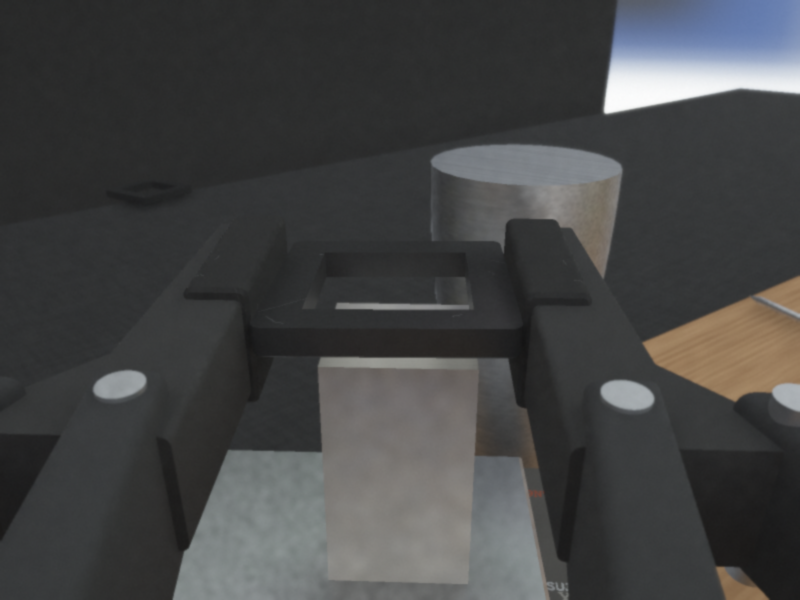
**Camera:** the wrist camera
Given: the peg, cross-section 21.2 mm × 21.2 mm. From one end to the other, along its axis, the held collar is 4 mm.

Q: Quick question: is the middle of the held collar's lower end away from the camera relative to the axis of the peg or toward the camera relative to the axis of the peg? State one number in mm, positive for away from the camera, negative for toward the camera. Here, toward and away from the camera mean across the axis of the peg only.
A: 0.8
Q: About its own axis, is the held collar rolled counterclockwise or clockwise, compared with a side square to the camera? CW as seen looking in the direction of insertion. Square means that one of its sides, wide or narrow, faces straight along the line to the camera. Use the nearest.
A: Clockwise
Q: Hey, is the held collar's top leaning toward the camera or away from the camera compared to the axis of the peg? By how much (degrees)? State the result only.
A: 0°
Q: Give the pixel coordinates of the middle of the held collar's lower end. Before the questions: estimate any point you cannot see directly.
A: (392, 304)
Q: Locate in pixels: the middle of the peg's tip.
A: (401, 333)
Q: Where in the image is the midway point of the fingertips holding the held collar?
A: (395, 266)
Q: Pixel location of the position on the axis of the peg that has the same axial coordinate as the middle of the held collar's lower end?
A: (401, 306)
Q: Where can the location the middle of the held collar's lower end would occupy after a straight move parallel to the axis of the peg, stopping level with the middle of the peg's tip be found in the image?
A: (392, 330)
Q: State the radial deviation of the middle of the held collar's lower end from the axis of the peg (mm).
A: 1.5 mm
